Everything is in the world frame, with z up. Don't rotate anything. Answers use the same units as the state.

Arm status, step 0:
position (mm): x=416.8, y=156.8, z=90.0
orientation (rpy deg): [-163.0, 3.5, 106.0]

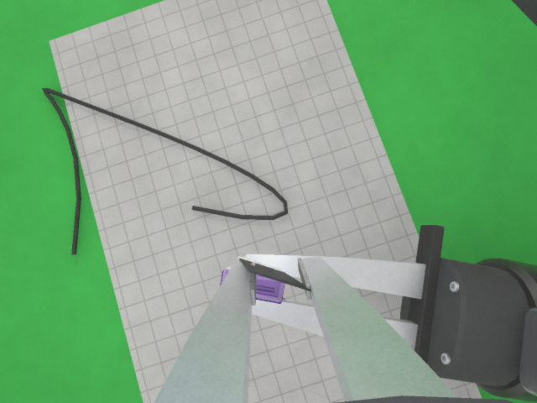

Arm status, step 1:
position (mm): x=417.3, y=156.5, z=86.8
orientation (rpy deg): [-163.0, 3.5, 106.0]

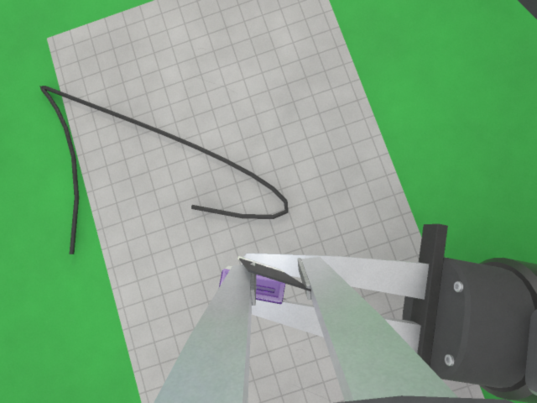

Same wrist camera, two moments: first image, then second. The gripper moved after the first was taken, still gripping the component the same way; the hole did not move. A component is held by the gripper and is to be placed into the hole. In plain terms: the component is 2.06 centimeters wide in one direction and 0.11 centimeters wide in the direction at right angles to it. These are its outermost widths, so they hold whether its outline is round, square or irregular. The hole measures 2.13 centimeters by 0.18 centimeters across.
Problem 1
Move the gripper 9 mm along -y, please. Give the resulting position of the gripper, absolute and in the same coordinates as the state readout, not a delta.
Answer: x=417.3, y=147.5, z=86.8
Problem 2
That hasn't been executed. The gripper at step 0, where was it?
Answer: x=416.8, y=156.8, z=90.0
